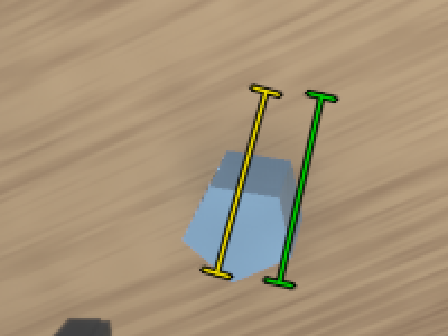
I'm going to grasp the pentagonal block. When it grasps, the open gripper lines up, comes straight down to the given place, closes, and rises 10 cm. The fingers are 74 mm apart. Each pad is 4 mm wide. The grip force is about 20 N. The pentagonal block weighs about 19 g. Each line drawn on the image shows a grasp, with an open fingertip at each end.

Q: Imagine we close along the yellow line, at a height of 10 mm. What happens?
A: It's held firmly, and lifts cleanly.
